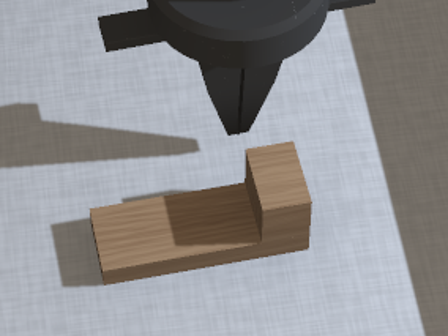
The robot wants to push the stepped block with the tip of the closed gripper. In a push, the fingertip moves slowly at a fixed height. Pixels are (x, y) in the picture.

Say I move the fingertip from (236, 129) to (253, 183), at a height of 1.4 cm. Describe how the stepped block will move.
It slides, and turns clockwise by about 10° (seen from above).
